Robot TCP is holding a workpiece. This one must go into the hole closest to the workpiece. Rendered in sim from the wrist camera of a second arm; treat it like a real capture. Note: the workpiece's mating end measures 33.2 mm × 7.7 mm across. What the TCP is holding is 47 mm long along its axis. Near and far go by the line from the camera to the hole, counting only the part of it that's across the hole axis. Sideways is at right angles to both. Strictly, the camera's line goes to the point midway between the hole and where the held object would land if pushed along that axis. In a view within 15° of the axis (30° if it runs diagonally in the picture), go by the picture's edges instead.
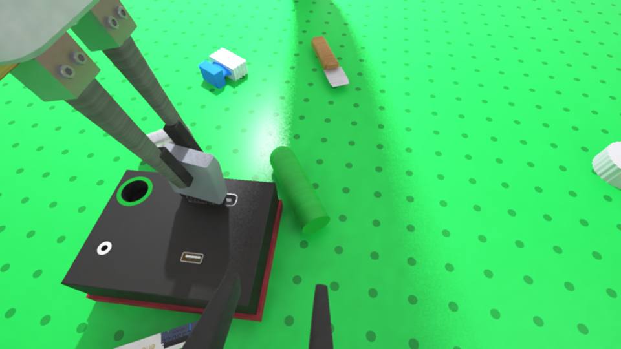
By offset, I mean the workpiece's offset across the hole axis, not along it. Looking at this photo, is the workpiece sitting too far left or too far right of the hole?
It's sitting too far left.
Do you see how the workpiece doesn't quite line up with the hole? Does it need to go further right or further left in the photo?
It needs to go further right.
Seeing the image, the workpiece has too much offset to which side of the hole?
The left
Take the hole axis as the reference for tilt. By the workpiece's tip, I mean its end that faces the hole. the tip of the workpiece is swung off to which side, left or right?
left
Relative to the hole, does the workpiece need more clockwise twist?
No.
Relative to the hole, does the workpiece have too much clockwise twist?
Yes.
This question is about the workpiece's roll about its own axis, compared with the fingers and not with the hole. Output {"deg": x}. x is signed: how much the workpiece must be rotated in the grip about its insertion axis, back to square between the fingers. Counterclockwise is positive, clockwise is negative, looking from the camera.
{"deg": 8.8}
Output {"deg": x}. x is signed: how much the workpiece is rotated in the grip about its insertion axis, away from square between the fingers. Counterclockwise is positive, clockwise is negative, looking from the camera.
{"deg": -8.8}
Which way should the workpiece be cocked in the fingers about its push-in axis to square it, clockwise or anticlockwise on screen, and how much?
anticlockwise, 8.8°
